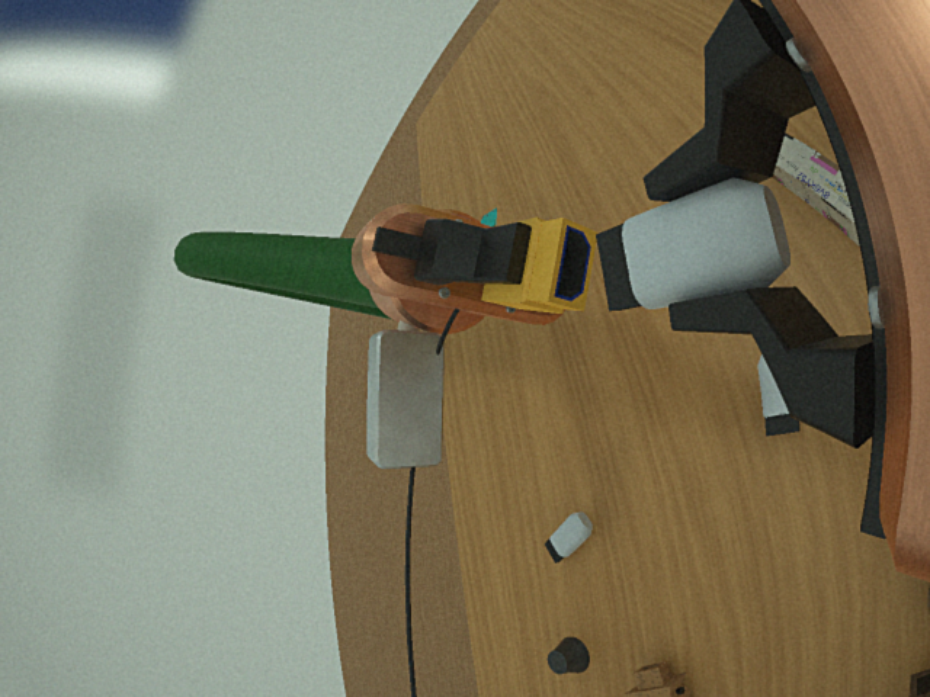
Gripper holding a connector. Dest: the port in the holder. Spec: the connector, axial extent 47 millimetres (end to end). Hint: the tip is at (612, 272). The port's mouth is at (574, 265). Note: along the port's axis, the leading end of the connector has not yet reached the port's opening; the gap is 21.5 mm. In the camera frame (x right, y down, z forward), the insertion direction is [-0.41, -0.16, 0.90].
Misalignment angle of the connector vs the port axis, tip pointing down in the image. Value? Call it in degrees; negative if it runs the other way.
12

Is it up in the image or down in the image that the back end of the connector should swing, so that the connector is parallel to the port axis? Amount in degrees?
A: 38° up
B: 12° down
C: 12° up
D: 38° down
B

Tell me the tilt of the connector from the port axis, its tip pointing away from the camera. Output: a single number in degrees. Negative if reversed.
-4

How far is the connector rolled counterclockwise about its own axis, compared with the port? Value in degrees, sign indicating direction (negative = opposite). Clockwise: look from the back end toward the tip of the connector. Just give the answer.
15

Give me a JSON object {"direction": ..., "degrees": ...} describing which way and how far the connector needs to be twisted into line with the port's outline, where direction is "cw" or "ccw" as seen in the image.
{"direction": "cw", "degrees": 15}

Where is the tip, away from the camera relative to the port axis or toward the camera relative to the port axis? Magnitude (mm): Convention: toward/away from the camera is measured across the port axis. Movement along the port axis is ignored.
Toward, 4.5 mm

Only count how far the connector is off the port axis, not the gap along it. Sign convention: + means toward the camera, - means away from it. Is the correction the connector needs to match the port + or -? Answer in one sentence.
The correction is -.
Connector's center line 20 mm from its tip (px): (673, 254)
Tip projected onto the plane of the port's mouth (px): (563, 273)
